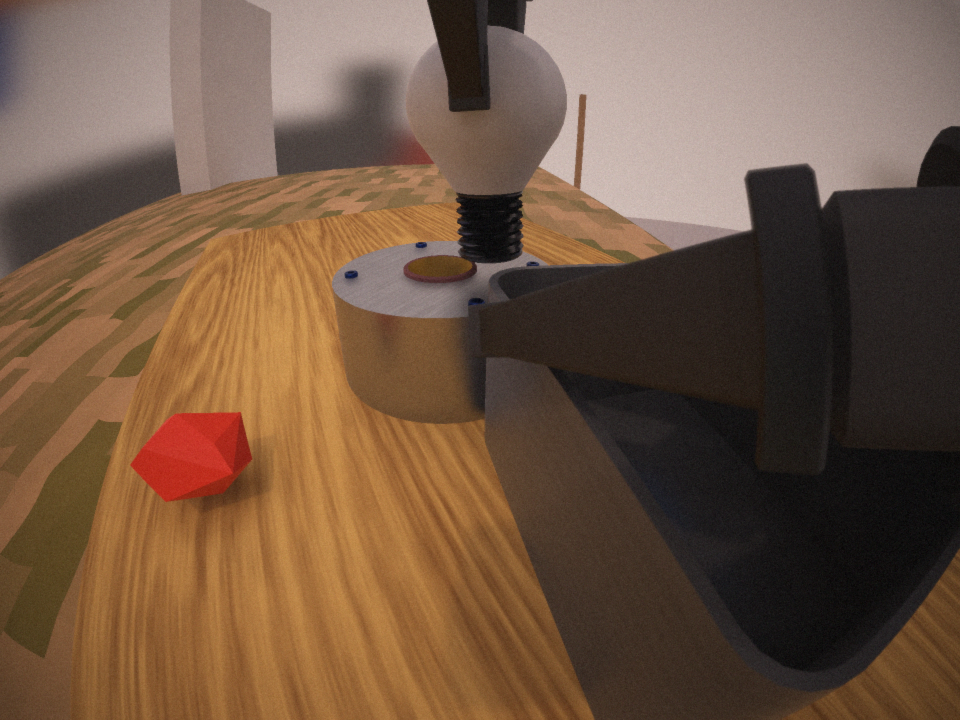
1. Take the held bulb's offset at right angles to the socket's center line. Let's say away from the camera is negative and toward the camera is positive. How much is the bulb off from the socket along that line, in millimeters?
+5.0 mm
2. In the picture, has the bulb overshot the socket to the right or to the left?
It has overshot to the right.
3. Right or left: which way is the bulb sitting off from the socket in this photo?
right
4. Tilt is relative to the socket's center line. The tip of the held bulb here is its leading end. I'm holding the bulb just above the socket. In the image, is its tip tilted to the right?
Yes
